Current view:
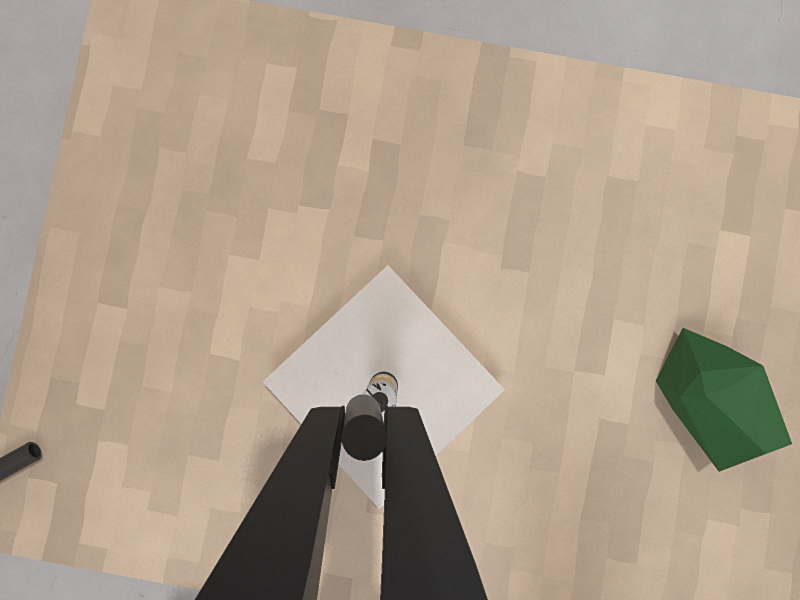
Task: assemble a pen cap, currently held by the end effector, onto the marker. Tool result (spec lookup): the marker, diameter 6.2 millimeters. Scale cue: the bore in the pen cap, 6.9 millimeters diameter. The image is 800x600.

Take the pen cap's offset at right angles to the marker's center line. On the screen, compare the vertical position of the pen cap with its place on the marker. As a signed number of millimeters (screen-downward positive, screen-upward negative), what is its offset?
-2.1 mm

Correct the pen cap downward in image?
Yes

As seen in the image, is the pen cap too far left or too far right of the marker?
Too far left

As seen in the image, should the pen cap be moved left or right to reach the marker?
Right

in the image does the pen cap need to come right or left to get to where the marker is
right

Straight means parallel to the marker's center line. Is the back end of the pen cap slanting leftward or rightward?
It slants rightward.

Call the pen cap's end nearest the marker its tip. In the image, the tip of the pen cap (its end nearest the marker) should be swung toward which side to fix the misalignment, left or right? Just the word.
right
